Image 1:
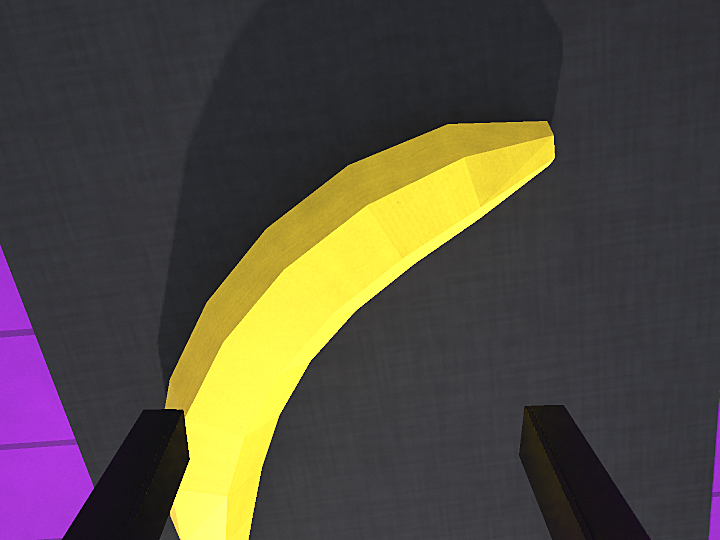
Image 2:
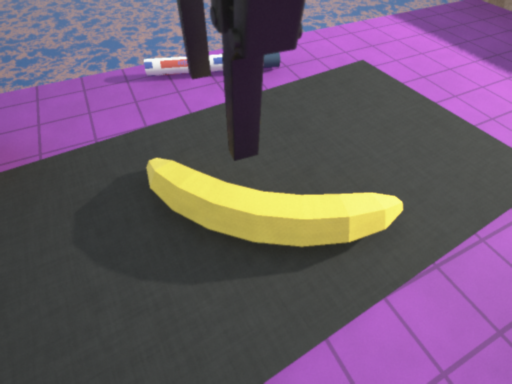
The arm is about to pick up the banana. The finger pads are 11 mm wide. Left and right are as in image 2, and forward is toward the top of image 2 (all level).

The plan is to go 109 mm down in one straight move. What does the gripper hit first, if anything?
The banana
